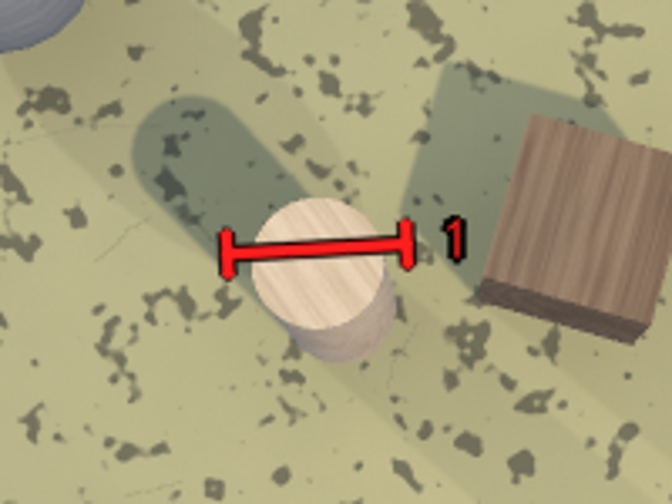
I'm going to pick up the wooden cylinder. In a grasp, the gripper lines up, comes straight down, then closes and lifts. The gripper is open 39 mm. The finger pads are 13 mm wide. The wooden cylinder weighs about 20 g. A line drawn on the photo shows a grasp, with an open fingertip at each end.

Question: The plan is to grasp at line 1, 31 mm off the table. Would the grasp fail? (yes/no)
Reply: no
